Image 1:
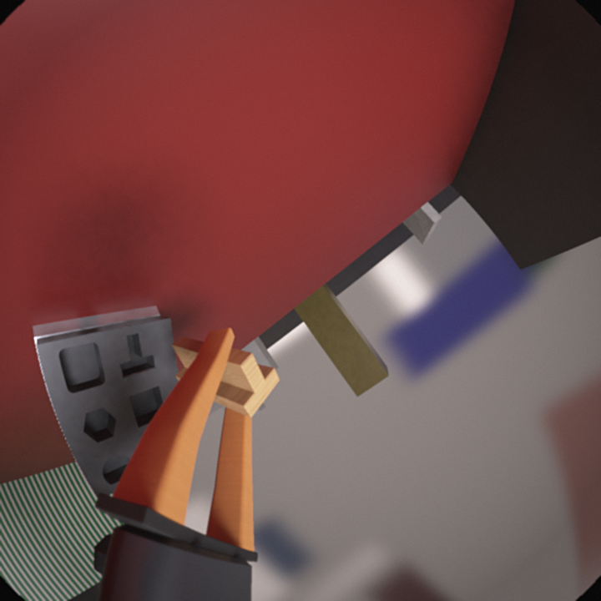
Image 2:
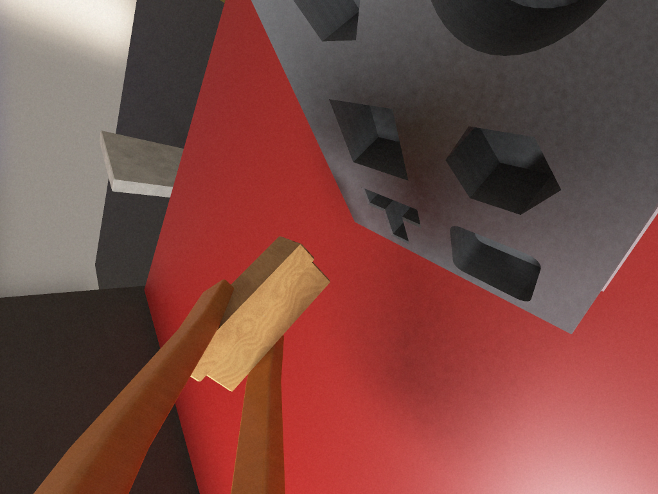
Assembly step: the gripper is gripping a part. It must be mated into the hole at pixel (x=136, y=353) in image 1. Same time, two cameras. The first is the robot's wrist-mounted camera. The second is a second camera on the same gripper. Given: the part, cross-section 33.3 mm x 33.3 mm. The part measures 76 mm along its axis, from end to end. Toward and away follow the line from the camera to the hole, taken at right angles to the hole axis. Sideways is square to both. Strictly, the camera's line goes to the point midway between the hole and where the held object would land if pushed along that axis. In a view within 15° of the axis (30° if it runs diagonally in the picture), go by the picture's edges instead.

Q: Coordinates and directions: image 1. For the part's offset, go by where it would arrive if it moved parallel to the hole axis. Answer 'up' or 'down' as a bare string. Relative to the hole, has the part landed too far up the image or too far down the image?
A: up

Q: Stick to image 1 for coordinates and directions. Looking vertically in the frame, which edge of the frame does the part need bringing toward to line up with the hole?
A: The bottom edge

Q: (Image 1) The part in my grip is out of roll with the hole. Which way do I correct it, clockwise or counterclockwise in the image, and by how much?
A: Clockwise, by 23.7°.

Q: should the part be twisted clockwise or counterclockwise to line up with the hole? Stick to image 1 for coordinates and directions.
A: clockwise

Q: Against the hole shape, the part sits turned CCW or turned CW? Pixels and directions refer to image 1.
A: CCW

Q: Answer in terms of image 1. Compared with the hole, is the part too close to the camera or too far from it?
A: Too far

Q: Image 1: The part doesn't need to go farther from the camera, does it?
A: No, it doesn't.
